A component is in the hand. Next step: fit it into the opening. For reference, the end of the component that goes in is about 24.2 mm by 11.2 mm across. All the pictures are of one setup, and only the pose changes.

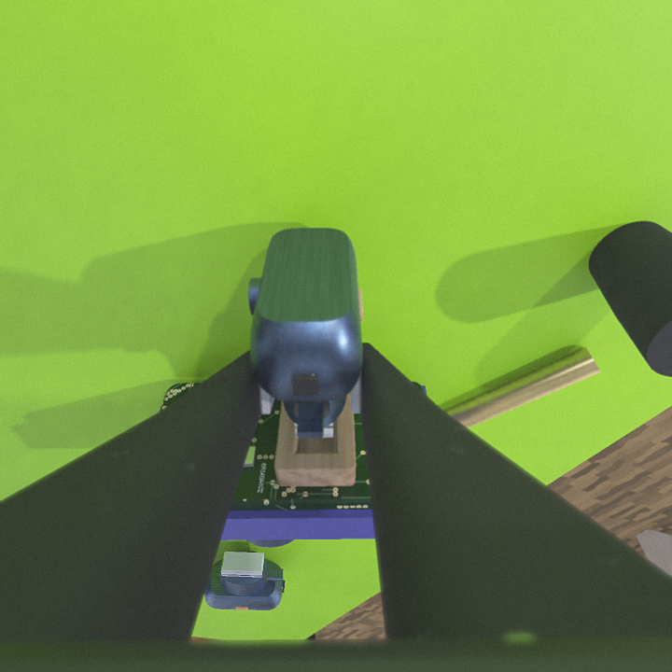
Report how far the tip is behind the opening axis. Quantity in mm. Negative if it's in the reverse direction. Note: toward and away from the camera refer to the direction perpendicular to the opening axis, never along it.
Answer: 0
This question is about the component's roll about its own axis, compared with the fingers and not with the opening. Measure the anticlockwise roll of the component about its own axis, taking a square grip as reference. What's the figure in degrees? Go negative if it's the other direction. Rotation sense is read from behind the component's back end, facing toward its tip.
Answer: 0
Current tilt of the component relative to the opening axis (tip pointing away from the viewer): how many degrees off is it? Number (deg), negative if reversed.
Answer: 0
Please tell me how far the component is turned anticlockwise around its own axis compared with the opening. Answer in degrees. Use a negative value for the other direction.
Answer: 0

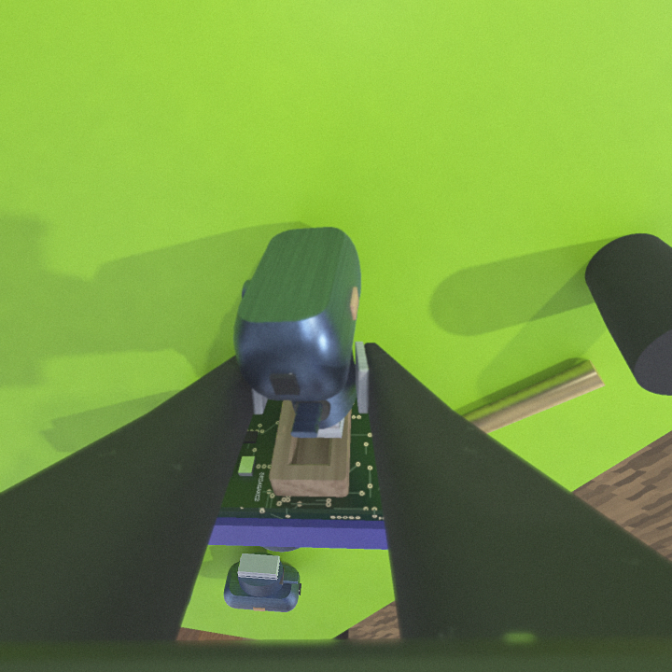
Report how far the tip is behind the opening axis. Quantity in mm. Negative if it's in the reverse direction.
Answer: -1
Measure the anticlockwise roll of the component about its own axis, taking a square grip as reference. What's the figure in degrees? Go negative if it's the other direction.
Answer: -8
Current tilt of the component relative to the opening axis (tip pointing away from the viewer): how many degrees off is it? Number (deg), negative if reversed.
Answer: -1
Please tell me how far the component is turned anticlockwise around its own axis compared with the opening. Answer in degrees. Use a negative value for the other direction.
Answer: -5

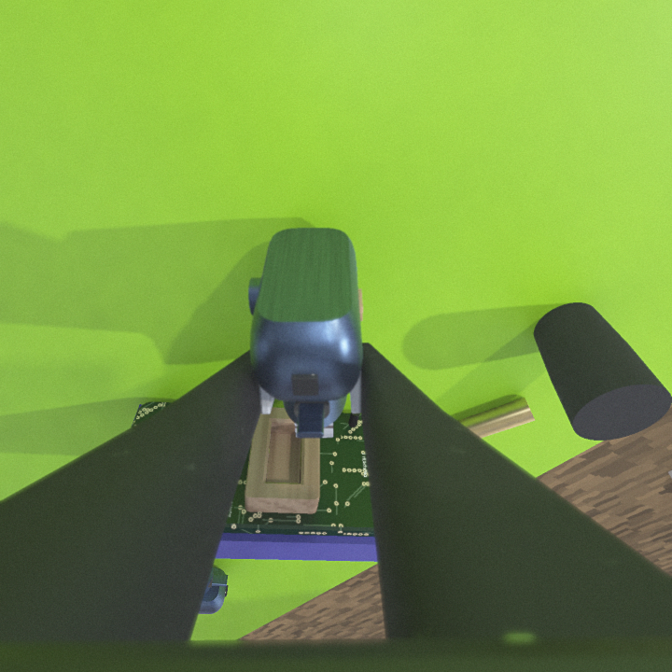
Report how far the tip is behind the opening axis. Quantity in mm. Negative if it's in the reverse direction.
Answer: 1
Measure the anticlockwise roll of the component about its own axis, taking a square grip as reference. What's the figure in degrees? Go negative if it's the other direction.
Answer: 0
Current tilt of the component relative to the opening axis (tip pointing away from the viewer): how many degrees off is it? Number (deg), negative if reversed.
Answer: 0
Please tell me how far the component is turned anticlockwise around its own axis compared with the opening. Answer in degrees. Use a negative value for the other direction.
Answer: -2

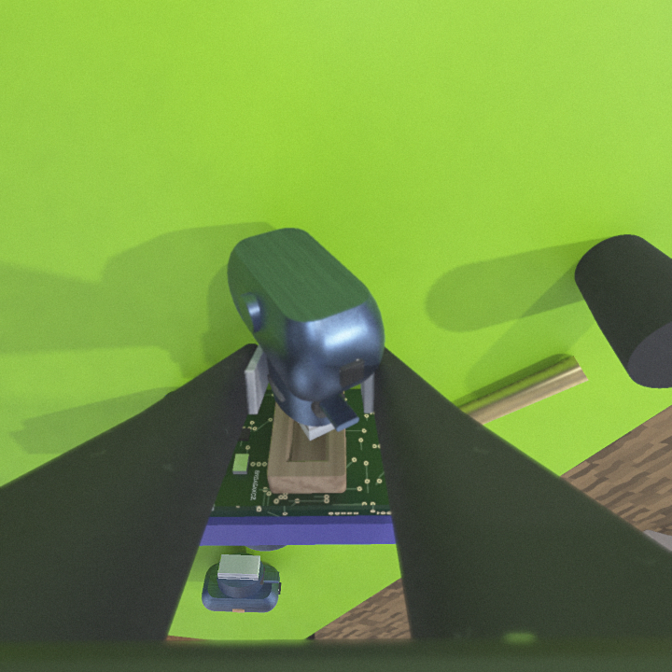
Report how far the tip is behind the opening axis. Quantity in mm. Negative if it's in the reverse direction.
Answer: 0
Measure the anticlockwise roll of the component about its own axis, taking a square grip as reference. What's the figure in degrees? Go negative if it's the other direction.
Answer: 30
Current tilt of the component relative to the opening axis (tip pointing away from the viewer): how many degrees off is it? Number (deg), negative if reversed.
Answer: 0
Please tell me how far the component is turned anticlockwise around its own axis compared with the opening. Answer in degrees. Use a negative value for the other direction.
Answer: 30

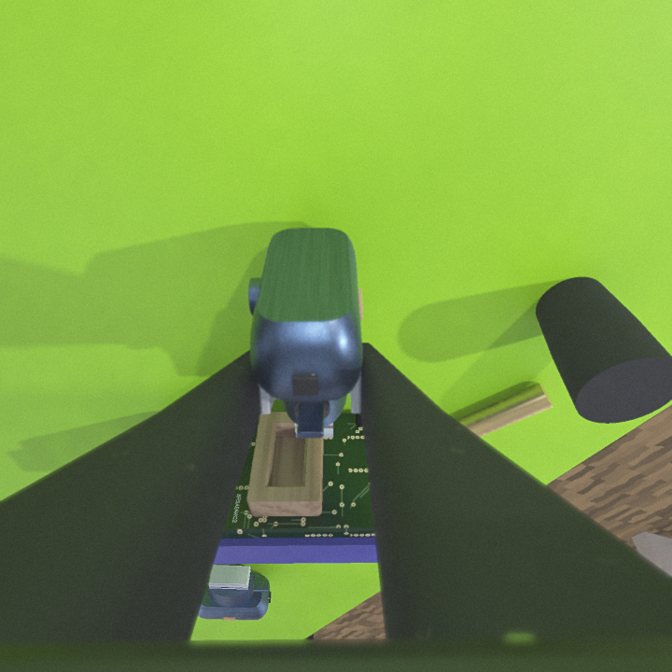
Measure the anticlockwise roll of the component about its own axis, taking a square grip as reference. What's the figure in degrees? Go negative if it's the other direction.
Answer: 0
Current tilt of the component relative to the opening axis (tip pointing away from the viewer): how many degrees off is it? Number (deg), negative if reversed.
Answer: 0
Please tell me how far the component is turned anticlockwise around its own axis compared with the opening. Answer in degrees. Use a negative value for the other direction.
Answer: 0

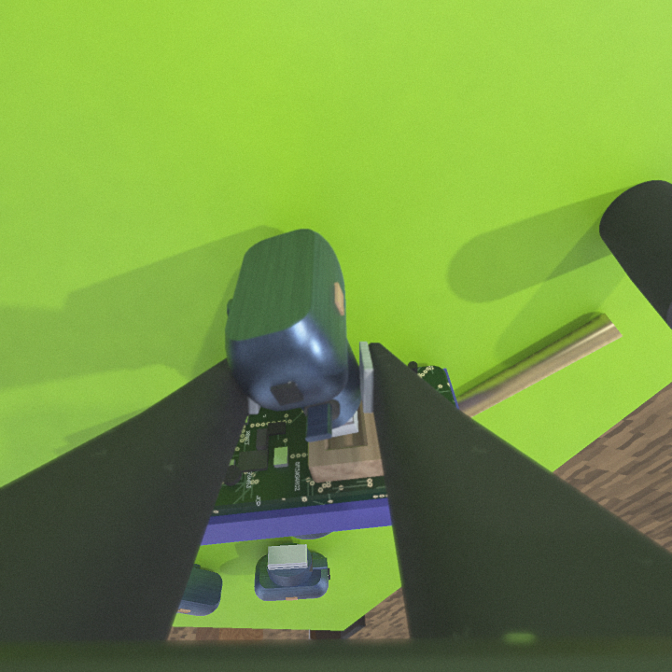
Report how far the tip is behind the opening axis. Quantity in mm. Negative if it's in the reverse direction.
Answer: -2
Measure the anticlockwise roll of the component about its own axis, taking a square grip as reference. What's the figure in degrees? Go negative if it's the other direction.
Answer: 0
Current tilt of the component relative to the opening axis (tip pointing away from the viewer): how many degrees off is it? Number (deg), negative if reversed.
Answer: -2
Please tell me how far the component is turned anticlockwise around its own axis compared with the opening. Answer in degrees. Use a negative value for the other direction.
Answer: -3

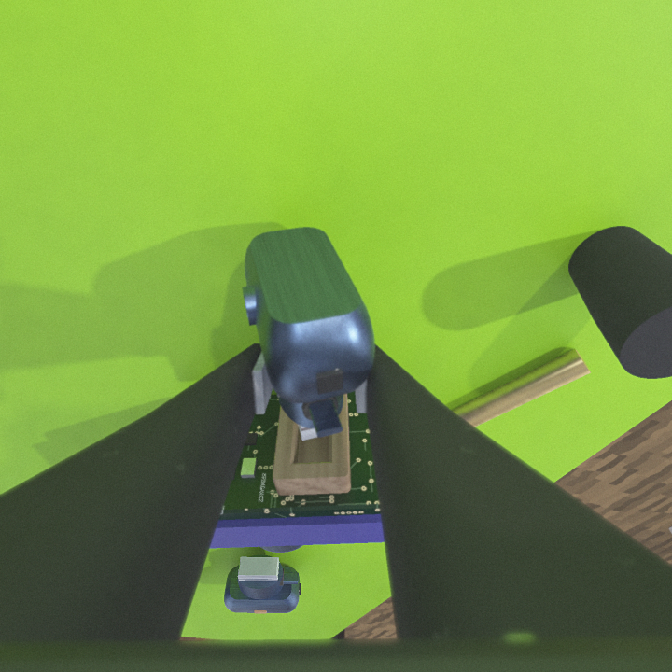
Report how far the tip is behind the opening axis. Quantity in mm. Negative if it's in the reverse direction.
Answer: -2
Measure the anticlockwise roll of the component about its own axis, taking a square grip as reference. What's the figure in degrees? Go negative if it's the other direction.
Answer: 16
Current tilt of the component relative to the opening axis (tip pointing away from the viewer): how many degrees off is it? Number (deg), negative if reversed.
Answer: 1
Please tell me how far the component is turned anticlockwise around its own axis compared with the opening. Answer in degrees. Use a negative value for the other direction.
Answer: 16
